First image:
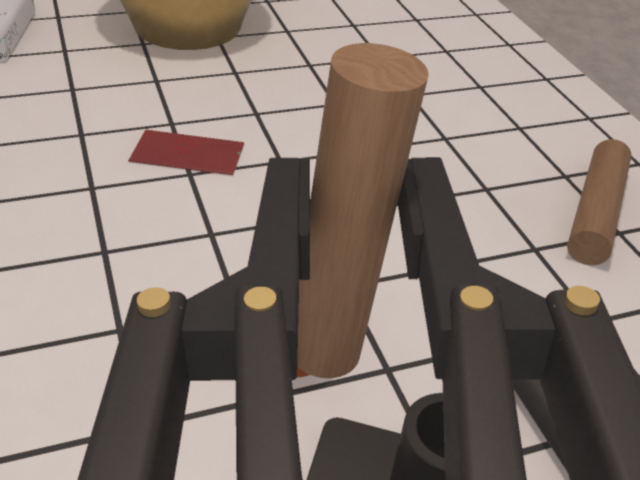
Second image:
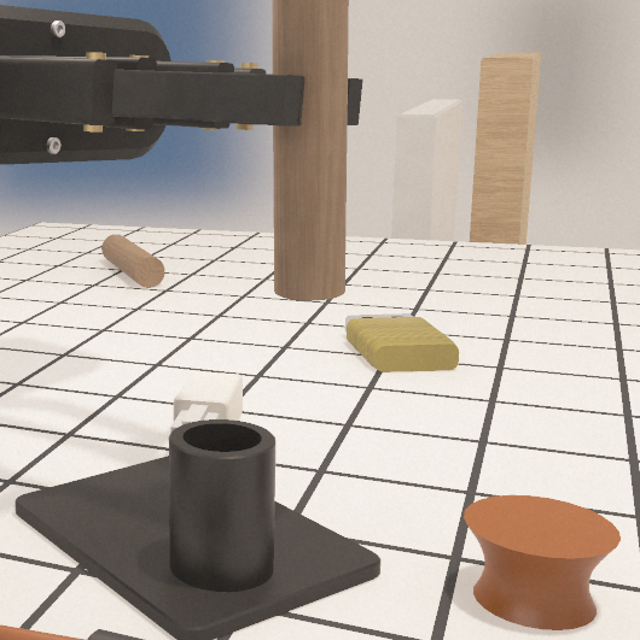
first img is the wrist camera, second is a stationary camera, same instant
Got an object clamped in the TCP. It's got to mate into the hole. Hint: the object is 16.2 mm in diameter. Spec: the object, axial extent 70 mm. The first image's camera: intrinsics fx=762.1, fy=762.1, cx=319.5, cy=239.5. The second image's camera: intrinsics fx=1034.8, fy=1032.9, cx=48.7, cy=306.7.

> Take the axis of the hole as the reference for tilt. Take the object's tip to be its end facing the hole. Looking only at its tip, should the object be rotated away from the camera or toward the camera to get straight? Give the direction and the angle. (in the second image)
Toward the camera, 3°
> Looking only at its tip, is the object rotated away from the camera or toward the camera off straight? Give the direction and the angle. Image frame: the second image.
Away from the camera, 3°
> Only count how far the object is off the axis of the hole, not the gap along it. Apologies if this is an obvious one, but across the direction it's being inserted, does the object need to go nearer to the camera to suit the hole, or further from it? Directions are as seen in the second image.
nearer
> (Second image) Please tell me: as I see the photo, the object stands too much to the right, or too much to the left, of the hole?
Too much to the right
